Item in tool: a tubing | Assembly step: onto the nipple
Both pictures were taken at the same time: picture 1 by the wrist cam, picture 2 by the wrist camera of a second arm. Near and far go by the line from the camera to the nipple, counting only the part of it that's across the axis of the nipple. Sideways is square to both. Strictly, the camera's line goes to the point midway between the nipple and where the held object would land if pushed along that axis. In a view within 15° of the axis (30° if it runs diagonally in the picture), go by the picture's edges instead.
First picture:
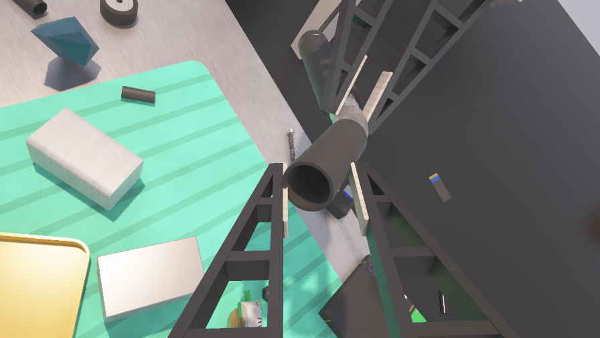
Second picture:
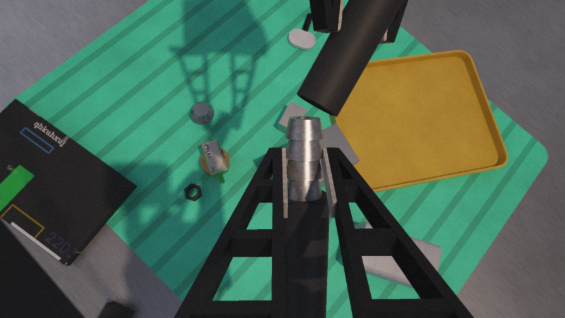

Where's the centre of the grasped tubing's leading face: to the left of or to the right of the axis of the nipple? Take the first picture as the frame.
Left

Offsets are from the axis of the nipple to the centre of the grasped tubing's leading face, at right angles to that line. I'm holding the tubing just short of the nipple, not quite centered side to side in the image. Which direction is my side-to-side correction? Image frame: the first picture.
Rightward.

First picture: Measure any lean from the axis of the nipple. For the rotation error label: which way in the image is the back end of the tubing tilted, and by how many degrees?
Left, 21°

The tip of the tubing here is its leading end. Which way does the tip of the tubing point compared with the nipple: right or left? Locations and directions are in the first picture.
Right

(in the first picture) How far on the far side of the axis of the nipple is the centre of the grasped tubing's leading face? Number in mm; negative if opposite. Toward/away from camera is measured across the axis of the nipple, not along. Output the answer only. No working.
-2.8

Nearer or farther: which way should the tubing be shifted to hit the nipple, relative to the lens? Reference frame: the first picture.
Farther

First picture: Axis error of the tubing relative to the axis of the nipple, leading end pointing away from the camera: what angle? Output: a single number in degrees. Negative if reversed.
22

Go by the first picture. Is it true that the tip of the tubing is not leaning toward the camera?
Yes
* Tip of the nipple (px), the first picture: (355,134)
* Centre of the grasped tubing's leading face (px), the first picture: (347,138)
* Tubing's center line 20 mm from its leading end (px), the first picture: (332,155)
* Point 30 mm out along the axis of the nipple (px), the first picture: (375,176)
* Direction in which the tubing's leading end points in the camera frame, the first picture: [0.37, -0.39, 0.85]
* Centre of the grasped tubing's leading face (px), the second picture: (316,105)
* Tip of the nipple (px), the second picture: (304,117)
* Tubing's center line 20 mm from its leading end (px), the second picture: (344,56)
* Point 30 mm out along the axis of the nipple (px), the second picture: (306,29)
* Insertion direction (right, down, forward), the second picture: [0.00, 0.97, 0.24]
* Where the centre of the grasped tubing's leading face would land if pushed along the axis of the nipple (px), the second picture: (316,117)
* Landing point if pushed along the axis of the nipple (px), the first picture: (344,133)
